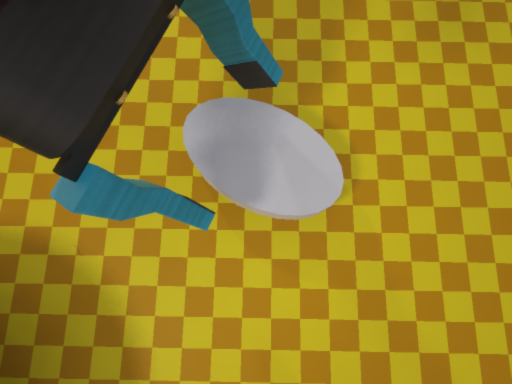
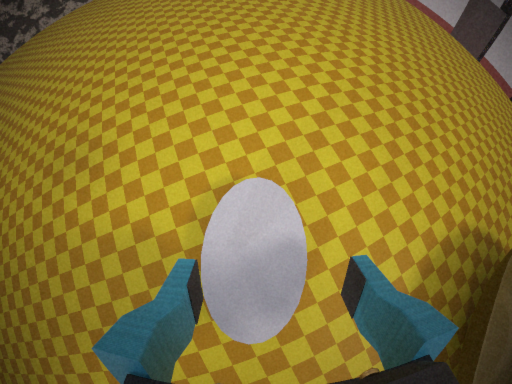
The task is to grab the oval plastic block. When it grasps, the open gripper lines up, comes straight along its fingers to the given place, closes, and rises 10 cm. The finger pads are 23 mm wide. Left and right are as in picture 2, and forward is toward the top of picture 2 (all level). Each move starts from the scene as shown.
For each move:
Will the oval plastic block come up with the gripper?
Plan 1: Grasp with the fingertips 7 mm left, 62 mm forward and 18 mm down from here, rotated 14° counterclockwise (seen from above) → No.
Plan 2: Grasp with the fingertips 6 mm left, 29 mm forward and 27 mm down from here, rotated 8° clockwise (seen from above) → Yes.
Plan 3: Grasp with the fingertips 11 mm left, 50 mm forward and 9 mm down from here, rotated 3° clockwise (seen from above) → No.
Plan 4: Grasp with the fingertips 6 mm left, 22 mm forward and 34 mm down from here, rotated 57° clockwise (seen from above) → No.
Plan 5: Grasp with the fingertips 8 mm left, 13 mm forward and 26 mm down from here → Yes.
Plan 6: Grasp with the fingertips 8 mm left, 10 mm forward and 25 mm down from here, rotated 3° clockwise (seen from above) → Yes.
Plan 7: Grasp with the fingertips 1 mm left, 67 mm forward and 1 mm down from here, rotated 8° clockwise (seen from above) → No.
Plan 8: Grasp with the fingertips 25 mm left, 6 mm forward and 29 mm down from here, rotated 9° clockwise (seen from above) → No.
